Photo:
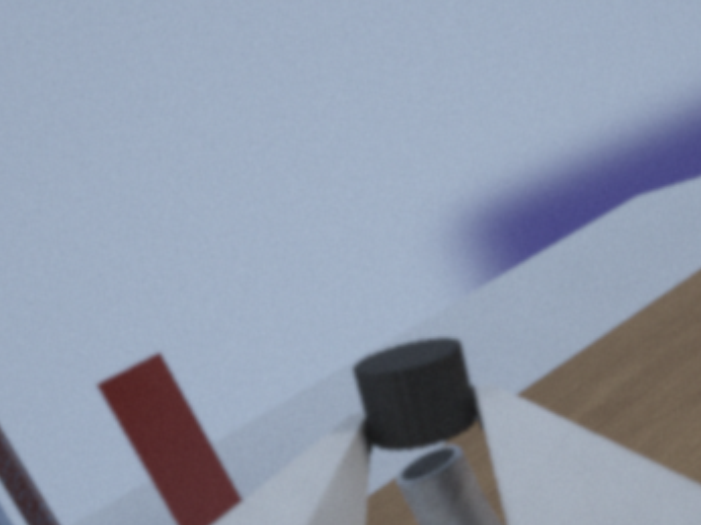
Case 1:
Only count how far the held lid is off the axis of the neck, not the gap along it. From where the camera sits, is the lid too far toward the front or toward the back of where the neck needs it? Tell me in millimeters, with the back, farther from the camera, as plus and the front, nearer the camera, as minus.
-4.7 mm
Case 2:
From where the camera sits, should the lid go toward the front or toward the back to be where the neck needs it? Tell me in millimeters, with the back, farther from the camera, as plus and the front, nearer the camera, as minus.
+4.7 mm
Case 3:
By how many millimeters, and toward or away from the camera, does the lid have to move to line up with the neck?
4.7 mm away from the camera.
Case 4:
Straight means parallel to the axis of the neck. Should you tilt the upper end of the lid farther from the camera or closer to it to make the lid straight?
farther
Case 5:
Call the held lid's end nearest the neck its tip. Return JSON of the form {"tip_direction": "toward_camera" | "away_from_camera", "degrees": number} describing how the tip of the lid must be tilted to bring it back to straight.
{"tip_direction": "toward_camera", "degrees": 3}
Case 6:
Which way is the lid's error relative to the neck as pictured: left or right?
Right
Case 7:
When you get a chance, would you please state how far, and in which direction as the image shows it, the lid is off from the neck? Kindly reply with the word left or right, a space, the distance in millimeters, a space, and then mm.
right 2.6 mm
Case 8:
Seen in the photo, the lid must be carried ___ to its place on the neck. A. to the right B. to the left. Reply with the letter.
B
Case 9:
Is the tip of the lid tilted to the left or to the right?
The tip is tilted to the left.
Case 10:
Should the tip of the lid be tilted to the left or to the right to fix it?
The tip should be tilted to the right.
